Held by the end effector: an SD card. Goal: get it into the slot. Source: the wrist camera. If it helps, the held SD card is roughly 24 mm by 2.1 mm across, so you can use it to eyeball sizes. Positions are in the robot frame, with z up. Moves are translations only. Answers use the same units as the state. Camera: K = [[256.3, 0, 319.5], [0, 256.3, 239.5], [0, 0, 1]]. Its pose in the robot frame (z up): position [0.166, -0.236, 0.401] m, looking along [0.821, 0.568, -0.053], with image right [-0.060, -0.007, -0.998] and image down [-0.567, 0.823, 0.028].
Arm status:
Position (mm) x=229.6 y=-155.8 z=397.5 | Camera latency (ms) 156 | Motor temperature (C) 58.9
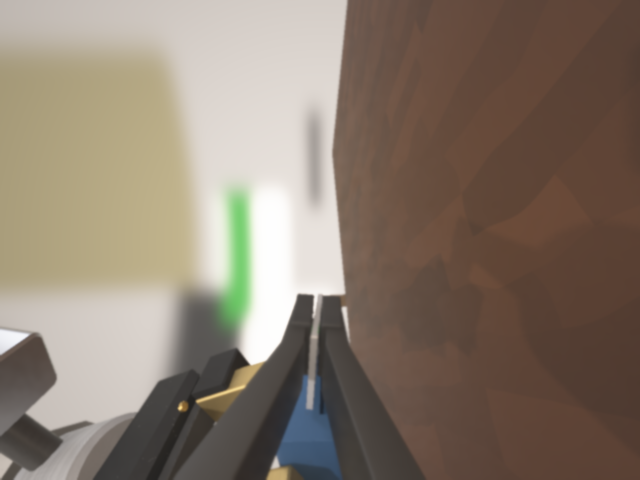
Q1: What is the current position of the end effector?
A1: x=229.6 y=-155.8 z=397.5
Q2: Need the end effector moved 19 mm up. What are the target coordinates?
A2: x=229.6 y=-155.8 z=416.5
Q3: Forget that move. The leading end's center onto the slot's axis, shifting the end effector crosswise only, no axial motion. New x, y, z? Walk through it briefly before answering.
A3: Now at x=229.6 y=-155.8 z=397.5
Move by x=-0.6 y=-0.5 z=-4.0
x: 229.6 - 0.6 = 229.0
y: -155.8 - 0.5 = -156.3
z: 397.5 - 4.0 = 393.5
Final answer: x=229.0 y=-156.3 z=393.5
